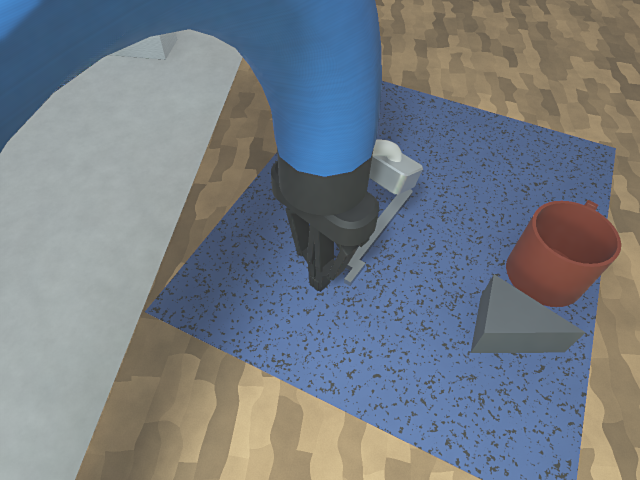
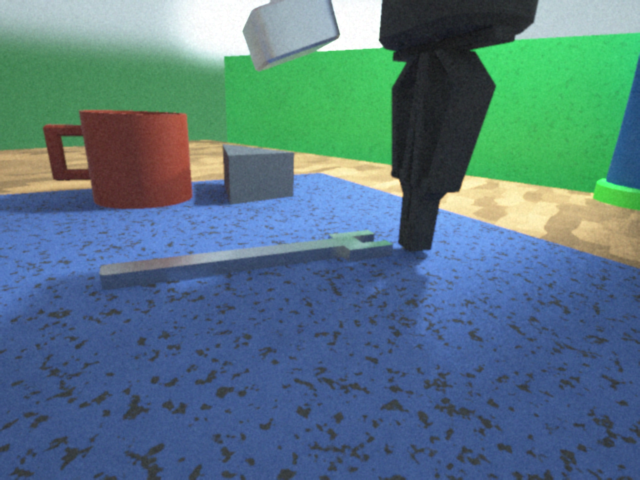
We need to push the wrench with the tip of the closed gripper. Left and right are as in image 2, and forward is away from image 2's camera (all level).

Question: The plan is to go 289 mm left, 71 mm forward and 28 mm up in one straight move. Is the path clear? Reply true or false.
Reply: false
